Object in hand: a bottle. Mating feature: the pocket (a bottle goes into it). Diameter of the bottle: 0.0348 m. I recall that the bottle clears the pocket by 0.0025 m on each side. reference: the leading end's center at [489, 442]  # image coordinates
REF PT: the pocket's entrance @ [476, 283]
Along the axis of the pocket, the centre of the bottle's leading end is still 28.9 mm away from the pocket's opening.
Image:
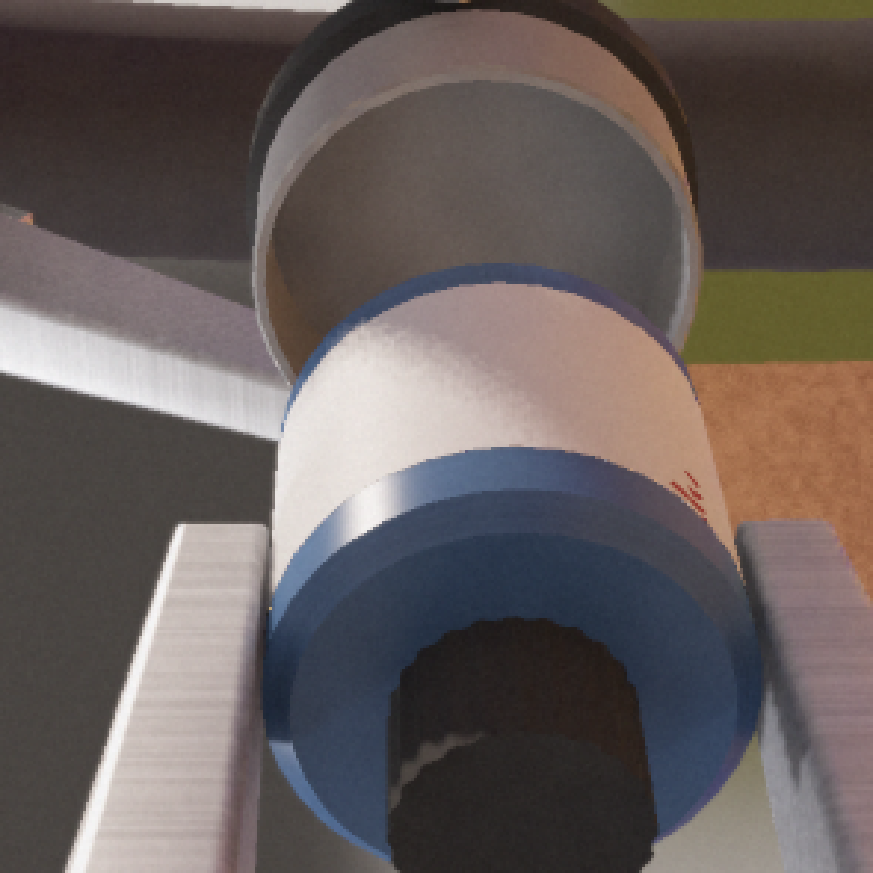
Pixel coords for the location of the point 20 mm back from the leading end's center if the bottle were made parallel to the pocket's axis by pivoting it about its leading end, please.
[501, 580]

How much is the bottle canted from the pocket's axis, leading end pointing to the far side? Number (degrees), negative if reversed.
0

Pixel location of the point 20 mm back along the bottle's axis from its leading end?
[501, 580]

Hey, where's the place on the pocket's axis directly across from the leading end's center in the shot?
[489, 442]

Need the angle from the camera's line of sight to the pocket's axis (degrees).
27

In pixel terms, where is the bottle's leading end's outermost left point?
[306, 458]

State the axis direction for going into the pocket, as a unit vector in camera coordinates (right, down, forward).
[0.01, -0.59, 0.81]

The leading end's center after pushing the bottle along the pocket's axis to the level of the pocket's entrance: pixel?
[476, 283]

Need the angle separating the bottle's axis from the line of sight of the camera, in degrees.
31

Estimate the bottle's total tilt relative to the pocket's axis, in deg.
0
